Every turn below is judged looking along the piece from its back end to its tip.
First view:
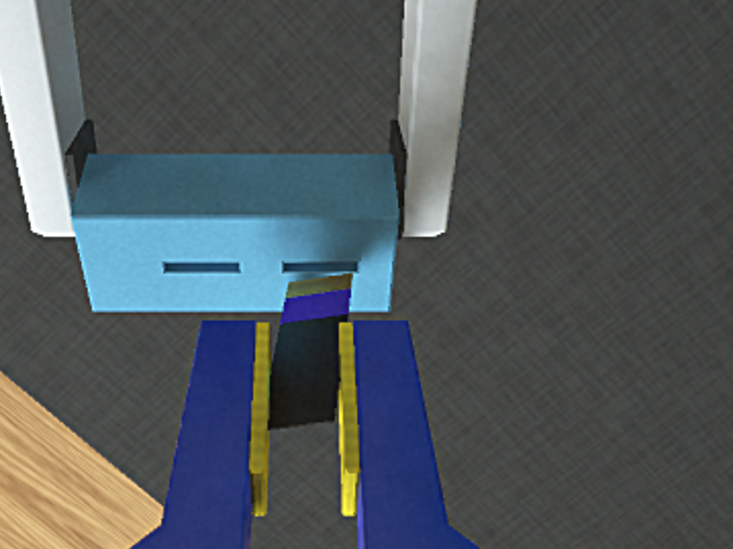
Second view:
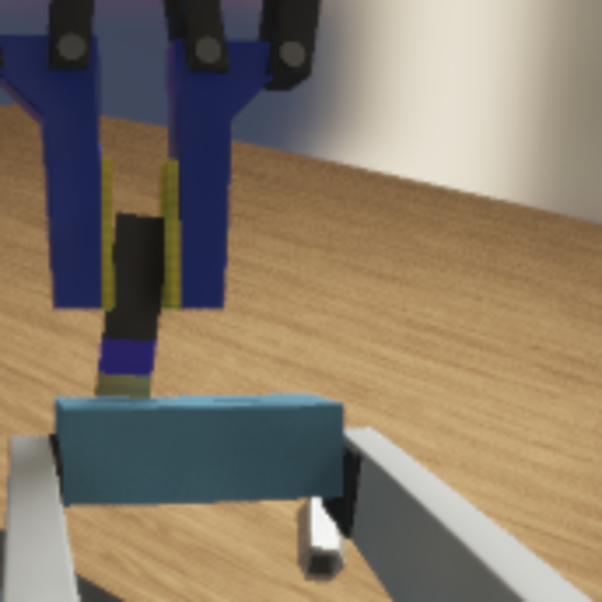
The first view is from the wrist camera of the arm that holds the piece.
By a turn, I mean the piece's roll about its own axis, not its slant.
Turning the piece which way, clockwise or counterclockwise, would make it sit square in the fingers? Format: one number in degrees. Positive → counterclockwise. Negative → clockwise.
-15
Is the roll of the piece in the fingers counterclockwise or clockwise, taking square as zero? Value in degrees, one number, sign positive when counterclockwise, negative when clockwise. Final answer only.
15
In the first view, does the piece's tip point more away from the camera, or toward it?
away
